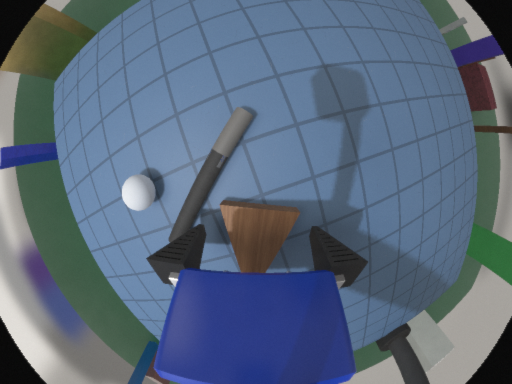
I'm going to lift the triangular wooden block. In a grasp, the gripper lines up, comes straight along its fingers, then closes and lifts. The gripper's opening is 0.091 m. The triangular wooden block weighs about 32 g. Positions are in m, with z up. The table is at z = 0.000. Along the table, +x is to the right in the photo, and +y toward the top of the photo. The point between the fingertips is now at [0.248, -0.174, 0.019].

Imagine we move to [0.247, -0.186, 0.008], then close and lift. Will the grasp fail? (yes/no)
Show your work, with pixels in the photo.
Open fingertips: [209, 236] and [304, 238]
Their height above the table: 0.008 m
Way in: clear.
The fingers overlap it by 0.011 m from their tips.
Width at the pads: 0.050 m
Once gripped, the pads press on it about 20° from head-on.
Weight: about 32 g
Center of mass: [256, 240]
The pads can hold that.
Answer: no

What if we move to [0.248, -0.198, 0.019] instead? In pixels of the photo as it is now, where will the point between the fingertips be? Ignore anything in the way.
[257, 255]

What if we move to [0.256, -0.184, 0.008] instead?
[266, 236]

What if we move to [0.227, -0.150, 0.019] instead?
[231, 203]

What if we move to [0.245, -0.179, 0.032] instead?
[254, 243]

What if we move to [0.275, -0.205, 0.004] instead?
[285, 253]
